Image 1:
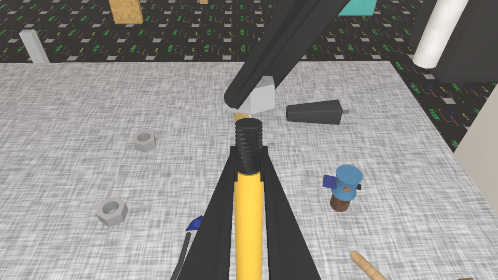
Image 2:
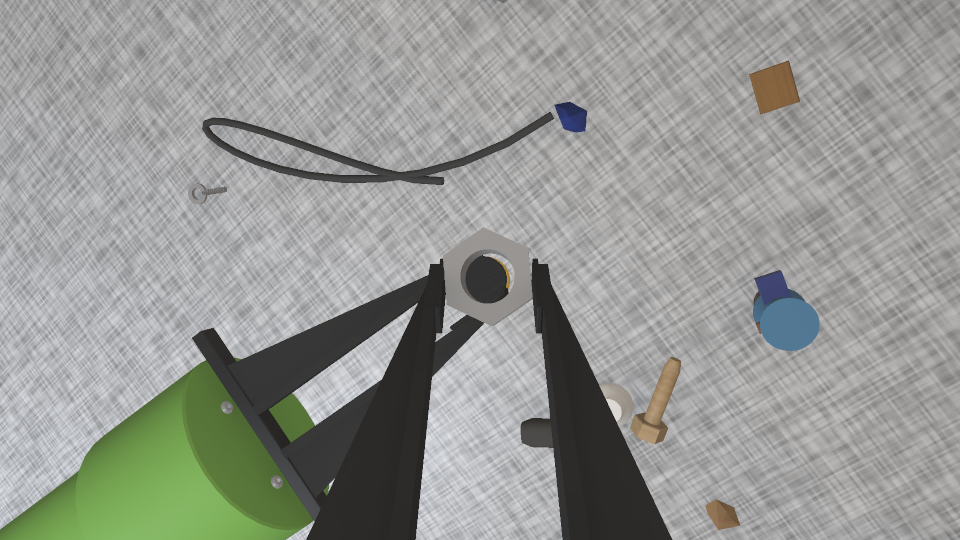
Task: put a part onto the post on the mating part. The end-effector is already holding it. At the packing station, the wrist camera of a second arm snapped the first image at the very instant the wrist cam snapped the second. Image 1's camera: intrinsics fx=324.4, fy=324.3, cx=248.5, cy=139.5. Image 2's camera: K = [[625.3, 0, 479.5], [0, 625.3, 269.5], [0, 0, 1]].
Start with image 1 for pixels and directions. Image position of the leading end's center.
(251,105)
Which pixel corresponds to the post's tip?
(248,122)
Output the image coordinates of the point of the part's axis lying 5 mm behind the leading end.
(250,96)
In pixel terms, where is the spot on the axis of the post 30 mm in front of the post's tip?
(248,69)
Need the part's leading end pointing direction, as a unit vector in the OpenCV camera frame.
[0.07, 0.90, 0.44]
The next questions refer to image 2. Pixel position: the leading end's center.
(490,278)
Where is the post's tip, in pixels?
(483,279)
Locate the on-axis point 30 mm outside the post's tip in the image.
(479,278)
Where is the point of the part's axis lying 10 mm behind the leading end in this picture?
(488,277)
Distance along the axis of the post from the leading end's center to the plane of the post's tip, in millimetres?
9.4 mm
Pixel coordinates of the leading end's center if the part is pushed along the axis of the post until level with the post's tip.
(491,279)
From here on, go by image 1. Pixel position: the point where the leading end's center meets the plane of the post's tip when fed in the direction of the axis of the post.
(251,121)
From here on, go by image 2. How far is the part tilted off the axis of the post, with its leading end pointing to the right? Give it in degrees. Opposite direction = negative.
+3.0
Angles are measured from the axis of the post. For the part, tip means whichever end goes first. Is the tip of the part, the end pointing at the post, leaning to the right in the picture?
Yes
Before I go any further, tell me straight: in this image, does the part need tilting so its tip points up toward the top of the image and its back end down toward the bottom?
Yes
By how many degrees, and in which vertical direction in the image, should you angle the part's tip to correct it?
2.5° up
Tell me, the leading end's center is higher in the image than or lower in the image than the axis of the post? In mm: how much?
0.1 mm higher
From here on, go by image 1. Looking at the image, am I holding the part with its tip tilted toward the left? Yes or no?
No
